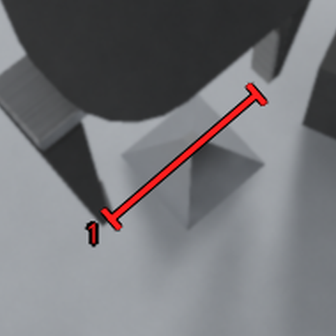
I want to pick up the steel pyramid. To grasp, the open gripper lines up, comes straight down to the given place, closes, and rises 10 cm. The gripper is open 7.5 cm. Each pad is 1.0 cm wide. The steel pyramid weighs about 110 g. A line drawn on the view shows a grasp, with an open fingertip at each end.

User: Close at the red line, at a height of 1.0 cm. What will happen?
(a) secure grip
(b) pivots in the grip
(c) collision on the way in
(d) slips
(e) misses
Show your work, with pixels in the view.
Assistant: Open fingertips: [111, 219] and [256, 94]
Way in: clear.
The fingers overlap it by 1.3 cm from their tips.
They meet a corner or a slope.
That's too steep for friction to hold.
Answer: d
